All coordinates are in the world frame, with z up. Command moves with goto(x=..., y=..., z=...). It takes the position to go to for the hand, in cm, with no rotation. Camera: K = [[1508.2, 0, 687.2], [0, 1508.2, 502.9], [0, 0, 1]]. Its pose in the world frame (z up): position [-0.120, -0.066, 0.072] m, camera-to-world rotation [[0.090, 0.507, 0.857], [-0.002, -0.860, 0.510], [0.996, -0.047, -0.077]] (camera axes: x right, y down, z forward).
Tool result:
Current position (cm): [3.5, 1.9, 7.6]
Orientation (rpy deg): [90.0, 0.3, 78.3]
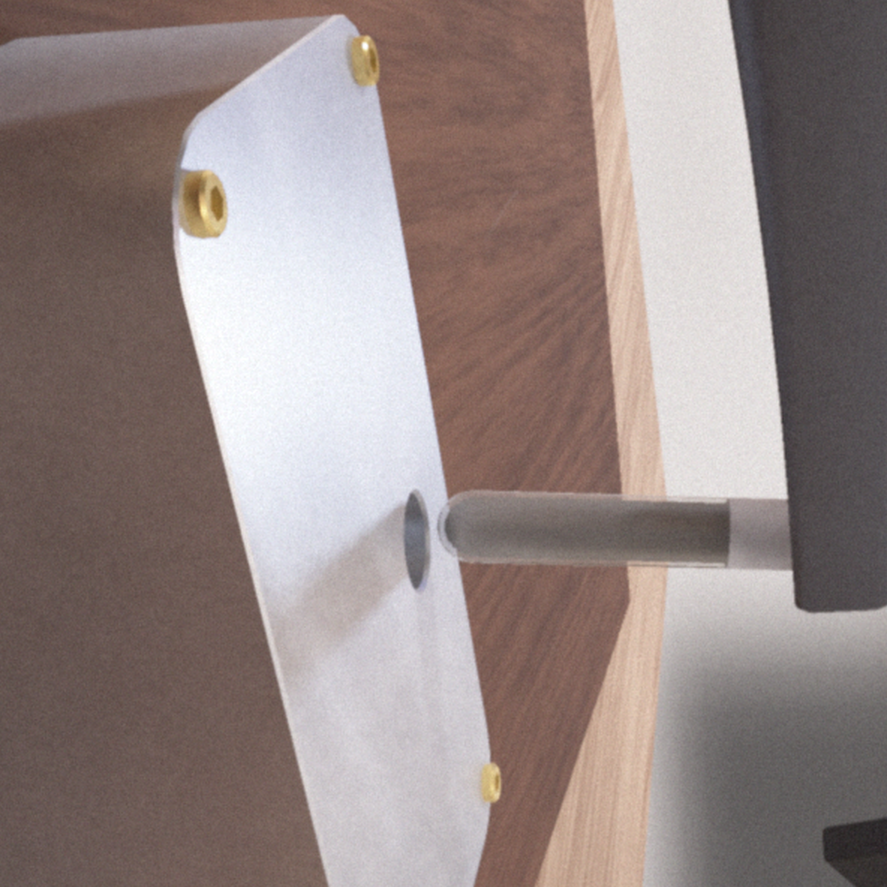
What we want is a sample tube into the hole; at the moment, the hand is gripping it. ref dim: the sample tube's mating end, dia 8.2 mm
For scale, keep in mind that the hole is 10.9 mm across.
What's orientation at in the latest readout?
[90.0, 0.3, 78.3]

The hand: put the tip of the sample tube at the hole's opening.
goto(x=3.4, y=1.7, z=7.4)
